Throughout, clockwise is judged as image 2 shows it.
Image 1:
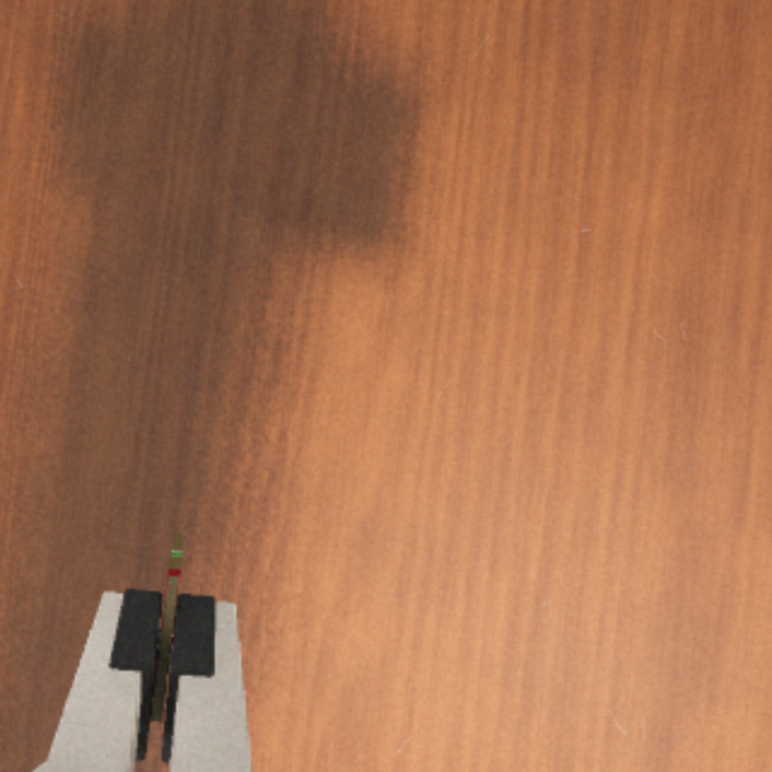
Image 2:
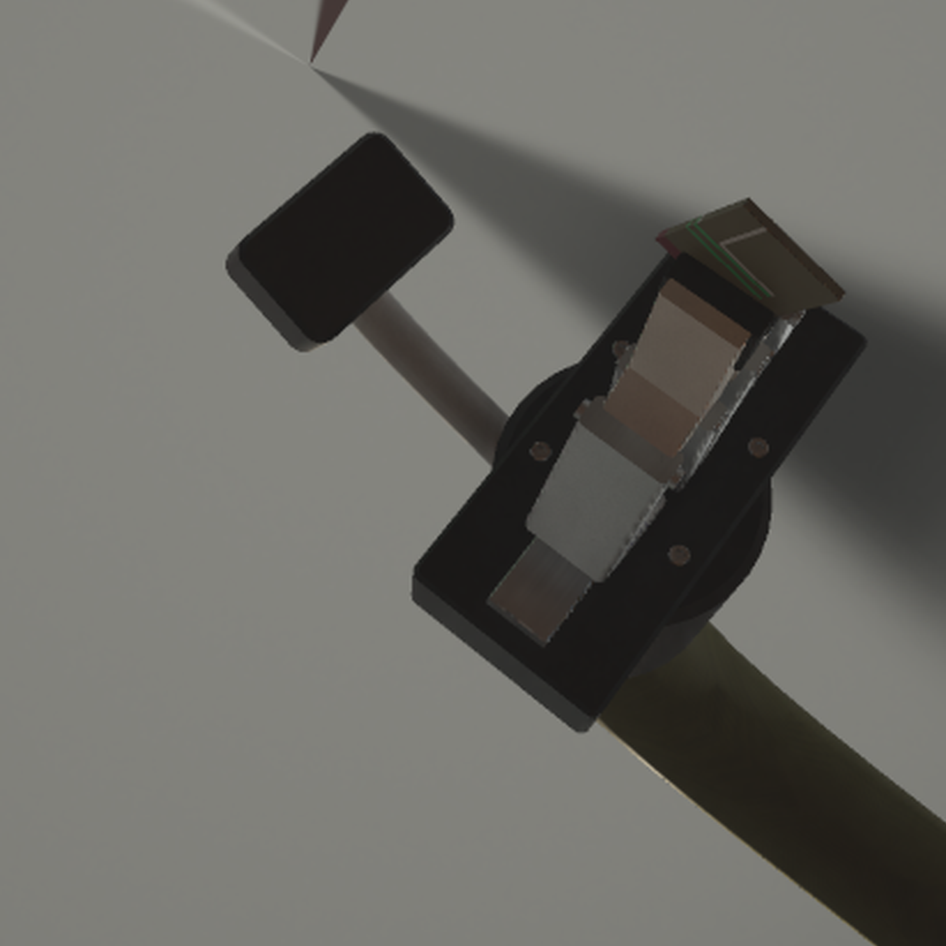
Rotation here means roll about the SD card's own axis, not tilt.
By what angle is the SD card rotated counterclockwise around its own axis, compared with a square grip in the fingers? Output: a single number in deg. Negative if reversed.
+1
